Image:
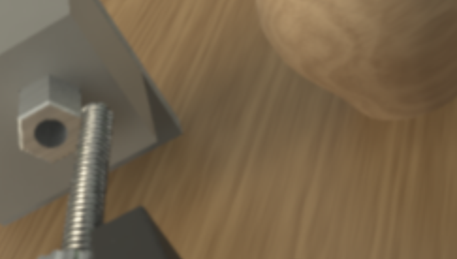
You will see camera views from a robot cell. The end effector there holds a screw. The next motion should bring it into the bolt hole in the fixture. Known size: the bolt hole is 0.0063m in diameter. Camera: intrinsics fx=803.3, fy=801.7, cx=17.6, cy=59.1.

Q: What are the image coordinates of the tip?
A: [97, 115]
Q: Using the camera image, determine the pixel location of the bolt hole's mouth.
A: [50, 133]
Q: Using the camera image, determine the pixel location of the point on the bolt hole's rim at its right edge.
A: [67, 132]
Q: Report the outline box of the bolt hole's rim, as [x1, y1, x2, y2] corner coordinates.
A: [33, 118, 67, 148]
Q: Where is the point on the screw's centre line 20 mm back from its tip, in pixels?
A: [88, 193]
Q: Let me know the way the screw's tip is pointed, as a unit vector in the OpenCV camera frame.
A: [0.16, -0.56, 0.81]
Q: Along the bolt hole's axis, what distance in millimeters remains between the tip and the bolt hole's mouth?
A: 2.7 mm
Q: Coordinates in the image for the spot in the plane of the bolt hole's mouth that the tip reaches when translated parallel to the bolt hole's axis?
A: [96, 107]
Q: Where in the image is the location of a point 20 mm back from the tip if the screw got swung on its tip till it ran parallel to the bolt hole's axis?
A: [104, 179]
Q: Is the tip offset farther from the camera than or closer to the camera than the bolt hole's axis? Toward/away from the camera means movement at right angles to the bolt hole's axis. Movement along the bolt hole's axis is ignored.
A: Closer
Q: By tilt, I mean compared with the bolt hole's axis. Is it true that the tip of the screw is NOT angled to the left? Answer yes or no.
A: yes
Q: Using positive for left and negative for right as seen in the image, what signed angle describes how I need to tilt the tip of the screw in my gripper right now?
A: 7°
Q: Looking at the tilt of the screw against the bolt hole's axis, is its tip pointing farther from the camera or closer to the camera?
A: Closer
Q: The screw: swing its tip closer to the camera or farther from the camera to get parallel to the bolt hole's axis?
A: Farther
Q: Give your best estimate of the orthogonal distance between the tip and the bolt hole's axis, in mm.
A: 10.0
